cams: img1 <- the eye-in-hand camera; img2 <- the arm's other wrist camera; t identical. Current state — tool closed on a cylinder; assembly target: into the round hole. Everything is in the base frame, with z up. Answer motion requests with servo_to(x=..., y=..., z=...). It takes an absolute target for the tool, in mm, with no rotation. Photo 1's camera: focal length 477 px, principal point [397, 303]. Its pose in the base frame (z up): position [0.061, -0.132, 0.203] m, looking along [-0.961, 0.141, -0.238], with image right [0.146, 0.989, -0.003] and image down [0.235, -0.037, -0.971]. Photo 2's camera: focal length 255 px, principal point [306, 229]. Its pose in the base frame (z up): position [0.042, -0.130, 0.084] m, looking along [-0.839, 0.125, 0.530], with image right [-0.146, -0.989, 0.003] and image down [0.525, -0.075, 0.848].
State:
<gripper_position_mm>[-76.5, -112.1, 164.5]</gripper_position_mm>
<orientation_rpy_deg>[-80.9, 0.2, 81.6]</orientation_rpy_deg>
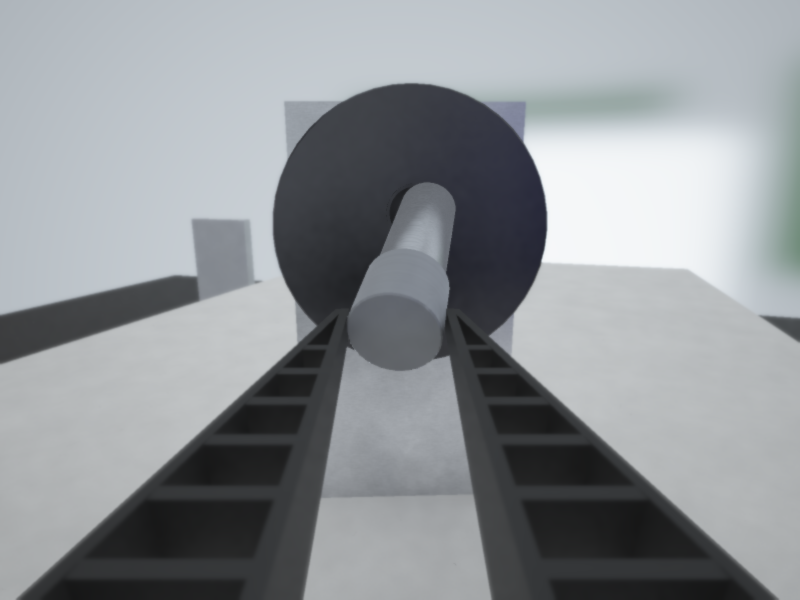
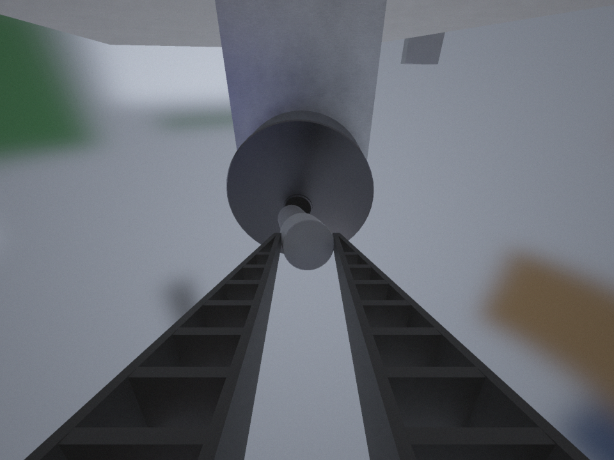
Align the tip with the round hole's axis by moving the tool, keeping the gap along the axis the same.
servo_to(x=-77.0, y=-116.7, z=162.1)
